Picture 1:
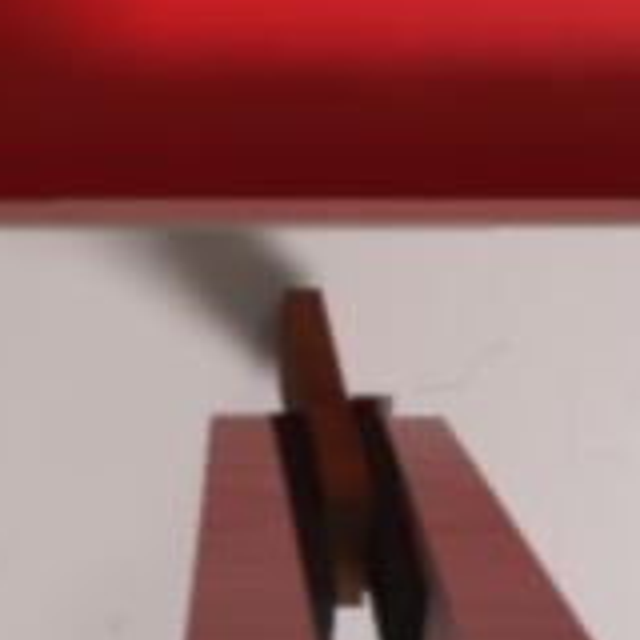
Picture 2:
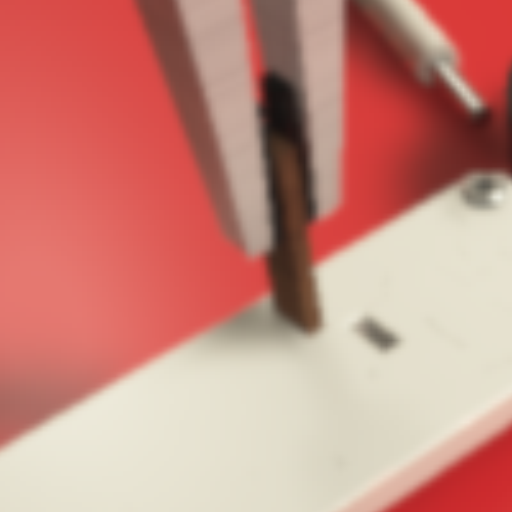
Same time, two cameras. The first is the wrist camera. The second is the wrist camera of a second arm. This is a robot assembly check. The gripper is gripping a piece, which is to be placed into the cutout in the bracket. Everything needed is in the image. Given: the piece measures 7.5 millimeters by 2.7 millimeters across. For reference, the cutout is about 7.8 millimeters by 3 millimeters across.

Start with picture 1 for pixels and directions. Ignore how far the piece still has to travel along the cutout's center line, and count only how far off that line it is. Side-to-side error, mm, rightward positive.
-2 mm
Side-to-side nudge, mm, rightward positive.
2 mm
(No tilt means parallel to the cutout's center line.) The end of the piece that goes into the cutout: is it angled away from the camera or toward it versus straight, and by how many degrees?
Toward the camera, 2°
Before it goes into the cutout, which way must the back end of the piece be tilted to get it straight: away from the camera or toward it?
The back end must be tilted 2° toward the camera.
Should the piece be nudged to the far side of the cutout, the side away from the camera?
Yes
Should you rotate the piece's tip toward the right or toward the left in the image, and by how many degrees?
Toward the left, 2°
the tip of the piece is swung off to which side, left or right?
right
